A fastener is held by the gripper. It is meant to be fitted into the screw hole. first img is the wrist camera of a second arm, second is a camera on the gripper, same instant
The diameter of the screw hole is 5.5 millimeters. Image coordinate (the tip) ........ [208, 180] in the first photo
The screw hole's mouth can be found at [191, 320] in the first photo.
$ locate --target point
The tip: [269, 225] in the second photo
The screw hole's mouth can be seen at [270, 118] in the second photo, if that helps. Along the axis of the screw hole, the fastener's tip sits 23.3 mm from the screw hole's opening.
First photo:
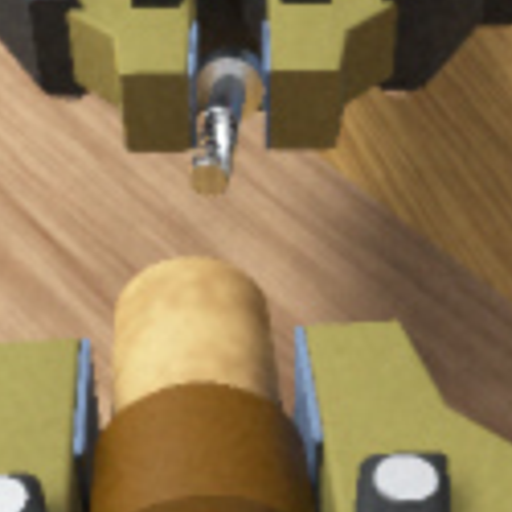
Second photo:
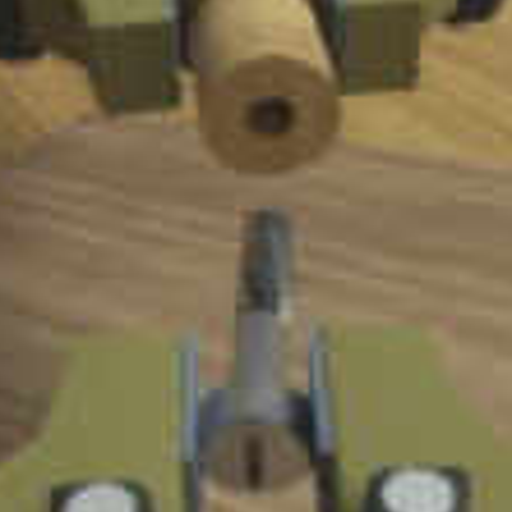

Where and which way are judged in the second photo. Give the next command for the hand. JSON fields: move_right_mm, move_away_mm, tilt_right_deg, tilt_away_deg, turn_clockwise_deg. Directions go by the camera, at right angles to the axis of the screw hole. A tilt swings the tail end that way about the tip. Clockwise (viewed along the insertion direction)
{"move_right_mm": 2.5, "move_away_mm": 2.8, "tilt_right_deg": 9, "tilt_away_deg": -1, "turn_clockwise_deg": 0}
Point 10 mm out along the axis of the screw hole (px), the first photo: [188, 263]
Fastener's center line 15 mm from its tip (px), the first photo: [221, 123]
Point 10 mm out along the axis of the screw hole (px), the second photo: [281, 167]
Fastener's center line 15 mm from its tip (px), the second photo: [262, 333]
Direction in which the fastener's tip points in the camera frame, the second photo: [0.06, -0.64, 0.76]
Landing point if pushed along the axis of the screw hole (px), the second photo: [244, 101]
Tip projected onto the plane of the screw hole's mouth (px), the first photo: [219, 300]
